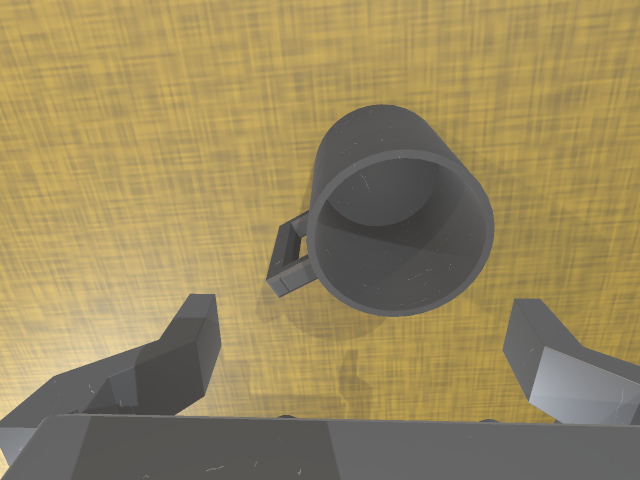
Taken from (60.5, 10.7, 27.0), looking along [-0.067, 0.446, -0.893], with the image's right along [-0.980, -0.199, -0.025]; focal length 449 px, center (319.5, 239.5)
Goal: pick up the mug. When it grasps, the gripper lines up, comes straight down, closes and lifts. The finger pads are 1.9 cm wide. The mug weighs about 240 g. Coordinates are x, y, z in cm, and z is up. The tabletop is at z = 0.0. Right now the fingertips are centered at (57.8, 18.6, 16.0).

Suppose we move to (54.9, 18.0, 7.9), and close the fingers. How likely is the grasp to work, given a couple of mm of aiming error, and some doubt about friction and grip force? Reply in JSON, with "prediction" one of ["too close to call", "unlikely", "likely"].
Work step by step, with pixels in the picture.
Open fingertips: (322, 213) and (511, 215)
Their height above the table: 7.9 cm
Way in: a finger hits the mug at (321, 209).
Answer: {"prediction": "unlikely"}

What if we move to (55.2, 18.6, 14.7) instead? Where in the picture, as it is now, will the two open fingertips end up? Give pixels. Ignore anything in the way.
(307, 311) and (571, 315)

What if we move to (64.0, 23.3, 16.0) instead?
(24, 396) and (279, 401)

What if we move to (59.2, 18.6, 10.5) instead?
(216, 232) and (429, 235)
